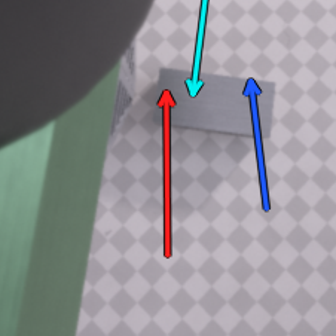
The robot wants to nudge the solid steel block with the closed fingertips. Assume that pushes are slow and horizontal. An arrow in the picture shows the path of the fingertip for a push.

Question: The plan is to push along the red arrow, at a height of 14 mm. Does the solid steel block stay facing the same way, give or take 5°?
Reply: No
